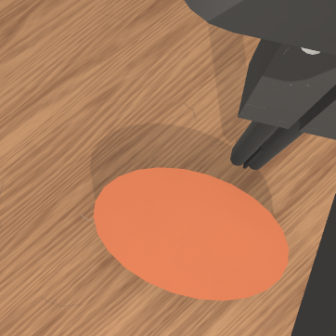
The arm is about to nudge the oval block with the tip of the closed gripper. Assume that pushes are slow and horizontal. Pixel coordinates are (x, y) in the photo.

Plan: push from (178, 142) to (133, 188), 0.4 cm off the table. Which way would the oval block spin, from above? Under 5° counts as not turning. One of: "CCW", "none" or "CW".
CCW
